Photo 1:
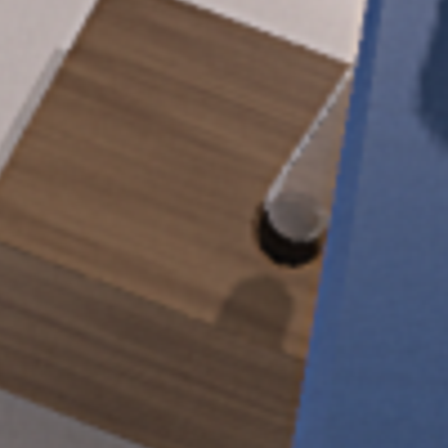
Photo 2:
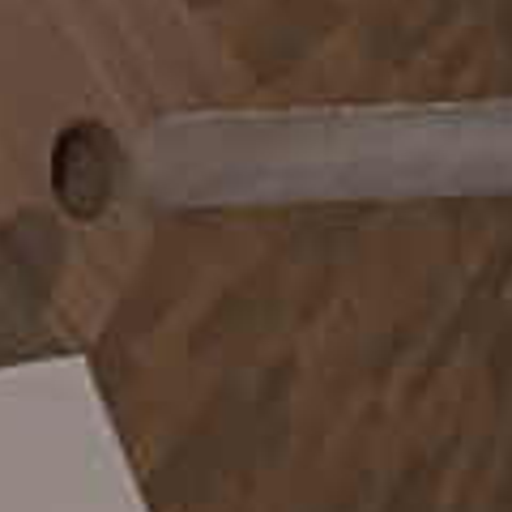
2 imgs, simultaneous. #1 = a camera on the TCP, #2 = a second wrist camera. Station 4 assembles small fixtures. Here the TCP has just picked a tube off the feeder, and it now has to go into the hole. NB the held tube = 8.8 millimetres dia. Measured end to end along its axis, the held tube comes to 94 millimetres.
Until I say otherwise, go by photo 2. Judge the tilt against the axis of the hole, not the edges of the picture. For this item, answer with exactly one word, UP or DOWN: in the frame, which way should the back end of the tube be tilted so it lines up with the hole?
UP

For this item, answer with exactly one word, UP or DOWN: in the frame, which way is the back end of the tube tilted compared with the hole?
DOWN
